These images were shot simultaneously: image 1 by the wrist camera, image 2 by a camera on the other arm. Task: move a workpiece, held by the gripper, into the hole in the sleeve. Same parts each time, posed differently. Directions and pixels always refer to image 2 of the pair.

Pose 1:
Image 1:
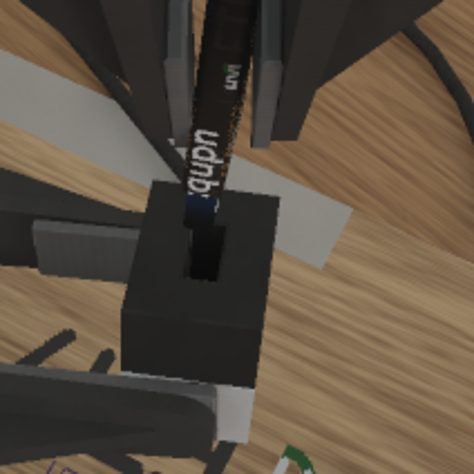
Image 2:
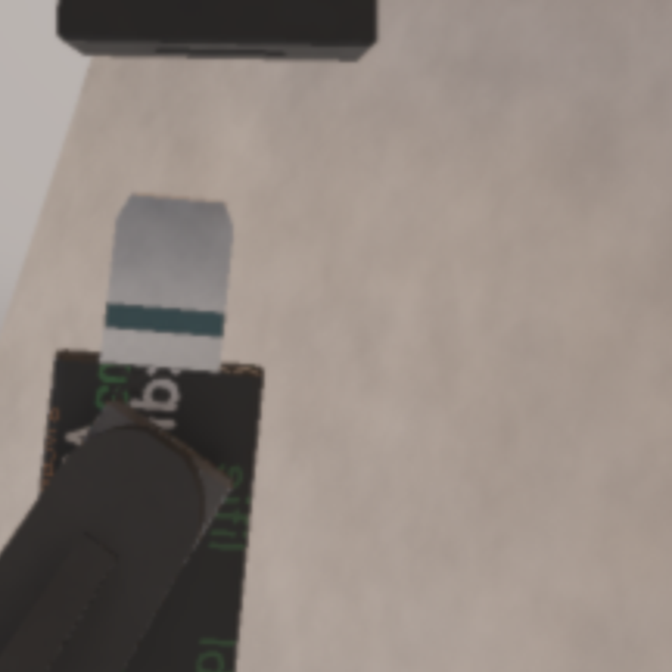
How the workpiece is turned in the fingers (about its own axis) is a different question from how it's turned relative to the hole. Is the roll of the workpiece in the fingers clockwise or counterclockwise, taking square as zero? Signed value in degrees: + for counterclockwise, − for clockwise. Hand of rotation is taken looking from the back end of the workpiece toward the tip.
-9.4
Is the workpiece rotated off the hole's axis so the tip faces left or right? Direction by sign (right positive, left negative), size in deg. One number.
4.2
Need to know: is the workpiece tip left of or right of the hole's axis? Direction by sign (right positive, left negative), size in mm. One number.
-3
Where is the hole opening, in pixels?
[219, 51]
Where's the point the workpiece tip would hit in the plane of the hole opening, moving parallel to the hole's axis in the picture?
[183, 50]

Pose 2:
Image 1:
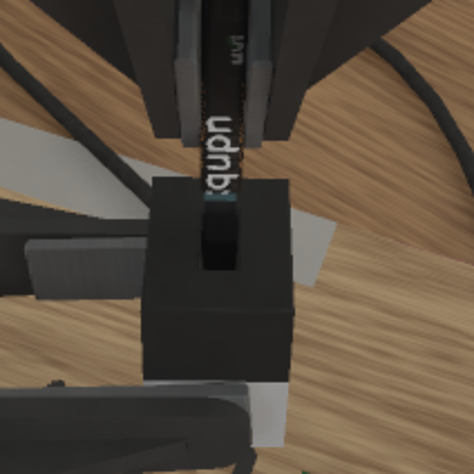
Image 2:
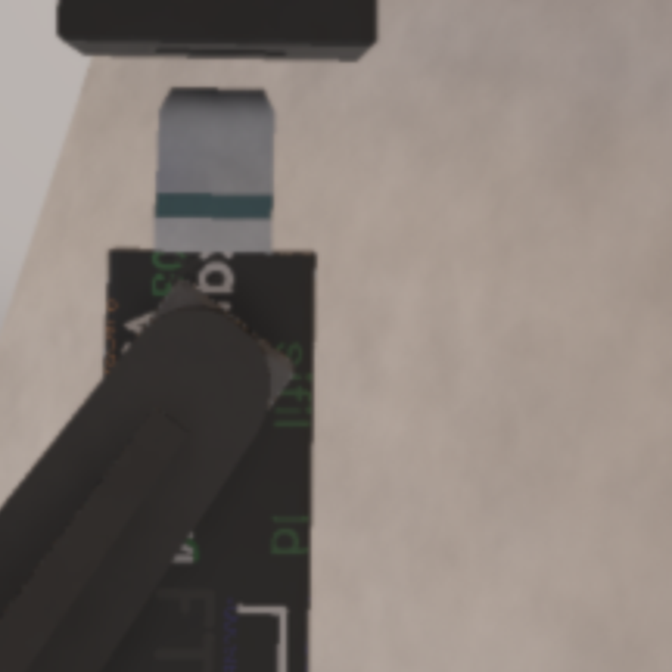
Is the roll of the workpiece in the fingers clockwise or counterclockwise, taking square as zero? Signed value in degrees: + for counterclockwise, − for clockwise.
0.0
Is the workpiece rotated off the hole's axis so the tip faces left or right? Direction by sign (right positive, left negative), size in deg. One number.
0.0
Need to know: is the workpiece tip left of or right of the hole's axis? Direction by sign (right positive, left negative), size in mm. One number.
0
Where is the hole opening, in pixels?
[219, 51]
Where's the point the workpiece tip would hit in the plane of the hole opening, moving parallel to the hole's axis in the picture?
[219, 51]
